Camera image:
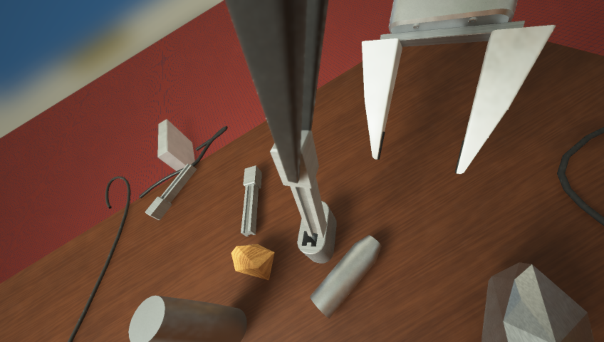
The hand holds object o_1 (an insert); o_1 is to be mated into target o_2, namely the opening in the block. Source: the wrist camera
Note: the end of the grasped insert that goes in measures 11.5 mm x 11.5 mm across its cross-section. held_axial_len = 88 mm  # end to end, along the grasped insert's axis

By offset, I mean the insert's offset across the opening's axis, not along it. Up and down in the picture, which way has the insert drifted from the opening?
Down

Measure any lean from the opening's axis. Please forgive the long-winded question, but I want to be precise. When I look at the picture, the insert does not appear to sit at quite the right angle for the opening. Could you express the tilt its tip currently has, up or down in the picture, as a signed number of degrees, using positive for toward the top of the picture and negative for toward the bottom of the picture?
-7°

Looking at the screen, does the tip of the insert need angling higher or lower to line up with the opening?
Higher

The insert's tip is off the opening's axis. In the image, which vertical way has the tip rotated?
Down

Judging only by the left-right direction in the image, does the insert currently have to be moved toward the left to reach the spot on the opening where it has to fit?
Yes

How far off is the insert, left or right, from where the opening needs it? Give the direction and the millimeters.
14.9 mm right

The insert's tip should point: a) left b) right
b

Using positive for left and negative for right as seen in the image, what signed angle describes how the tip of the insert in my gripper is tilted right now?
9°
